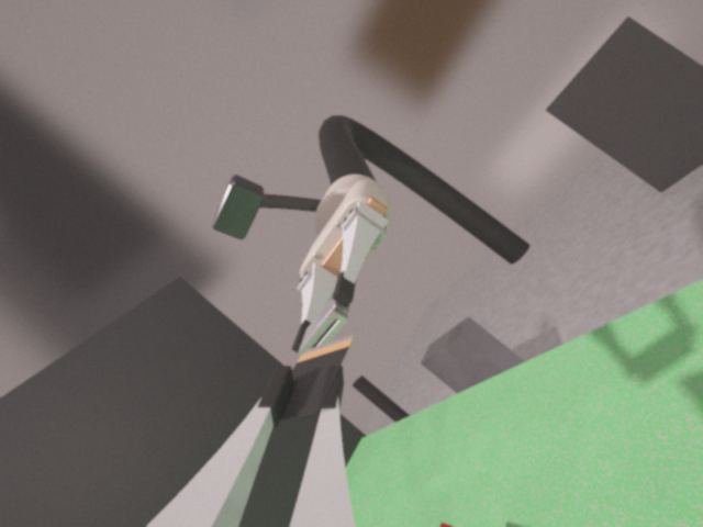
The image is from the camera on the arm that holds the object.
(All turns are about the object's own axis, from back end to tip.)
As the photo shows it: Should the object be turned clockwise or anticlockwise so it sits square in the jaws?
Clockwise
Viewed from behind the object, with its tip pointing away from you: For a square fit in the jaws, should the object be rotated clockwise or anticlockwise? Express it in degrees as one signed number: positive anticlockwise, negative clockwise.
-24
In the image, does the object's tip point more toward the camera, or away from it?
Away
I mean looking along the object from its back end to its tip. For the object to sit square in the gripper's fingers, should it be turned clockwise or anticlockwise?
Clockwise
